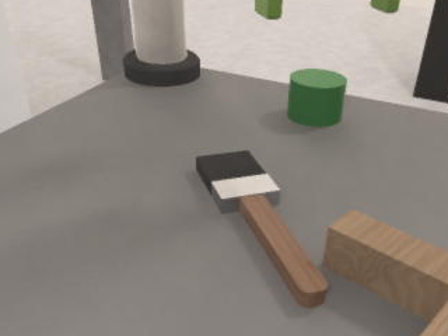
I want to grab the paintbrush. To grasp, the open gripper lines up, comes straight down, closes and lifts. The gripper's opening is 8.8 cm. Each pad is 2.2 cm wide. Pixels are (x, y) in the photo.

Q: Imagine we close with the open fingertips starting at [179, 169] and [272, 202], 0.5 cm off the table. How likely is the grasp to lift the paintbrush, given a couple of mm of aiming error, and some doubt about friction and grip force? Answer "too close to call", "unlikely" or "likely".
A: unlikely
